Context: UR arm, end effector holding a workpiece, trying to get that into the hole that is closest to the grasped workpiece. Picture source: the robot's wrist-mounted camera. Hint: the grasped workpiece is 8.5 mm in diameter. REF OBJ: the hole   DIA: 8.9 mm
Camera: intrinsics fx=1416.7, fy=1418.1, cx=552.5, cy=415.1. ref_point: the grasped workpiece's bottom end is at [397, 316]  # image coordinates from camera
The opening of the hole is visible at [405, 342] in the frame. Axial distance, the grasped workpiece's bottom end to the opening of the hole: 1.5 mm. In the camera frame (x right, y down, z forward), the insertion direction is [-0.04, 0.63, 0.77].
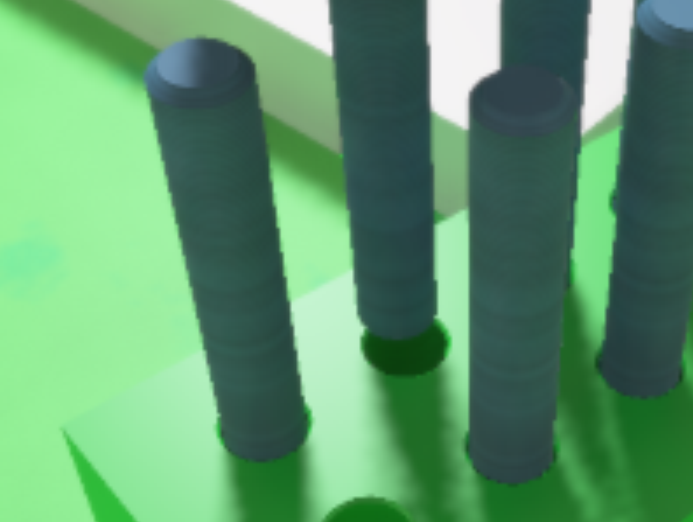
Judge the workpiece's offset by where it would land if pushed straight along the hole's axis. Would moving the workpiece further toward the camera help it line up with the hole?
Yes
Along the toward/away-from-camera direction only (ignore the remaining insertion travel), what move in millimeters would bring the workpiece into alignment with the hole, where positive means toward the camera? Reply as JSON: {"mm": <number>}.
{"mm": 2.4}
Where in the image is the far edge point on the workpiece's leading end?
[396, 295]
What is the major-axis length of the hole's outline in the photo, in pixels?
83
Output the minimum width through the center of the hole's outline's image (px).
61
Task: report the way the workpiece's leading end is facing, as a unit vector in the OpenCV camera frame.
[-0.04, 0.63, 0.77]
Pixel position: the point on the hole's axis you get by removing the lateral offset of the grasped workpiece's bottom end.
[405, 333]
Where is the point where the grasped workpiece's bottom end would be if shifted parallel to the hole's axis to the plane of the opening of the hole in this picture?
[398, 326]
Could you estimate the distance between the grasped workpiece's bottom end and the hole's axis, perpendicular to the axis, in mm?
2.5
